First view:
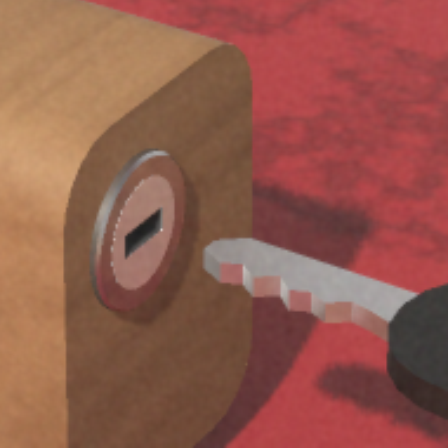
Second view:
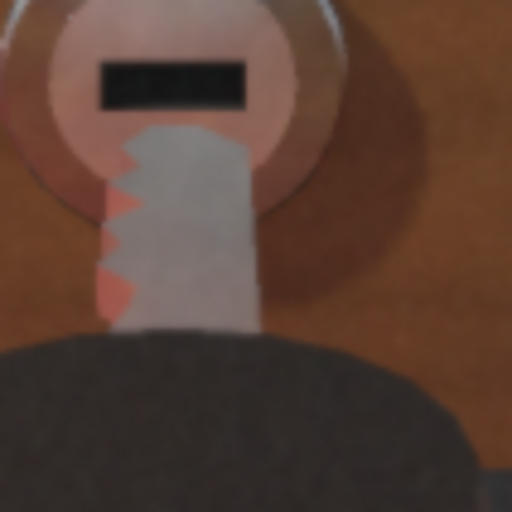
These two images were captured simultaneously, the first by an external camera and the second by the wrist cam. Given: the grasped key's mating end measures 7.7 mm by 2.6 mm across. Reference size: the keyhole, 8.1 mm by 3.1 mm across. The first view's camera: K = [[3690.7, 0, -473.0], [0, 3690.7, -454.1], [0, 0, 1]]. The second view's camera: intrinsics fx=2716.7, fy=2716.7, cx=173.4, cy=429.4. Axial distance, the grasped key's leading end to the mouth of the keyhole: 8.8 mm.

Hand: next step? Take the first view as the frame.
It's lined up and straight, so guide it straight in.
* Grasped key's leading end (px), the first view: [209, 254]
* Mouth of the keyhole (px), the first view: [143, 232]
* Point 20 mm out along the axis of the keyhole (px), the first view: [295, 283]
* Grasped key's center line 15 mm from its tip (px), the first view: [325, 293]
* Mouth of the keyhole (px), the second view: [172, 85]
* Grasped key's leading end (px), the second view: [173, 147]
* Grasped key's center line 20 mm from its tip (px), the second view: [173, 319]
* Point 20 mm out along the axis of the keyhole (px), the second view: [173, 238]
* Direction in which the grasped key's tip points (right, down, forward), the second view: [0.00, -0.48, 0.87]
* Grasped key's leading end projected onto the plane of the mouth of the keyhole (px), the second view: [173, 85]
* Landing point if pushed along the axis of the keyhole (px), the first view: [143, 232]
